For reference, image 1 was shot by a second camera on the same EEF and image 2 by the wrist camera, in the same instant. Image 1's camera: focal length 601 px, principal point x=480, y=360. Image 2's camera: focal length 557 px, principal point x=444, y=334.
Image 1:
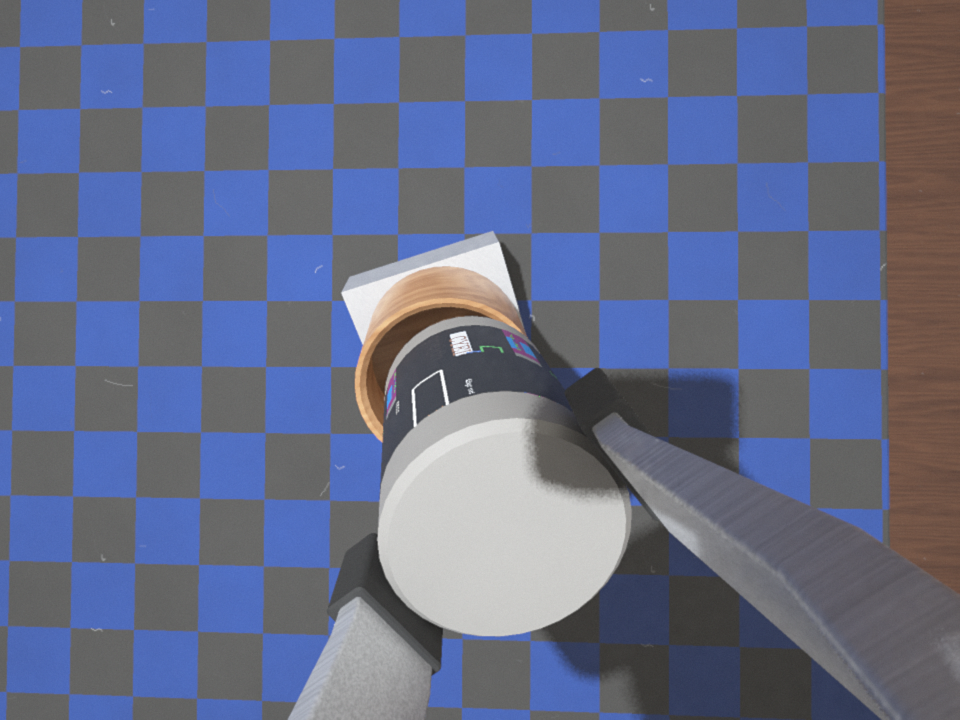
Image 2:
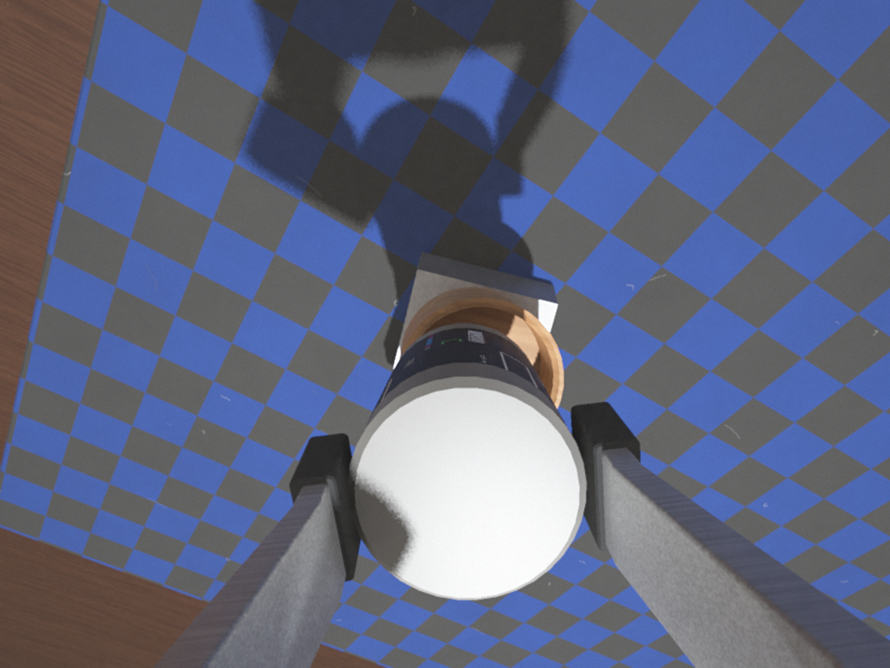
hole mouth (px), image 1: x=448, y=386
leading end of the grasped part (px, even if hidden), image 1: x=468, y=393
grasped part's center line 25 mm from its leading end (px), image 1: x=477, y=427
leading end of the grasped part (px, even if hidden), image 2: x=463, y=396
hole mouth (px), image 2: x=480, y=381
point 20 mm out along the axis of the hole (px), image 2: x=486, y=396
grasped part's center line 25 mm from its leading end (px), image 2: x=464, y=418
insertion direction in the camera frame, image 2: [-0.04, -0.17, 0.98]
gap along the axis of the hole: 16.8 mm
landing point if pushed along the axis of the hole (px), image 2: x=460, y=384
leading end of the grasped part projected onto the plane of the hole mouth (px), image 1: x=465, y=373

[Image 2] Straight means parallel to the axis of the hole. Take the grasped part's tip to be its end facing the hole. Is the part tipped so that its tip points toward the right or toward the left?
Its tip points toward the right.

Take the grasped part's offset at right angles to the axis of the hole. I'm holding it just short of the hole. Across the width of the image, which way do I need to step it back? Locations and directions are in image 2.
To the right.

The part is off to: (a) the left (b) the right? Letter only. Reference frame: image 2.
a

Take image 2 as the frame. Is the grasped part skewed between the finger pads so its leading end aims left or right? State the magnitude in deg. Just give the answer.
2 deg right

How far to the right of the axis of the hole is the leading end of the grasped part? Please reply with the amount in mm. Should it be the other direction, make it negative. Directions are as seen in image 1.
6.6

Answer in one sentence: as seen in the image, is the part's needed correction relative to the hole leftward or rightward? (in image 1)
Its needed correction is leftward.
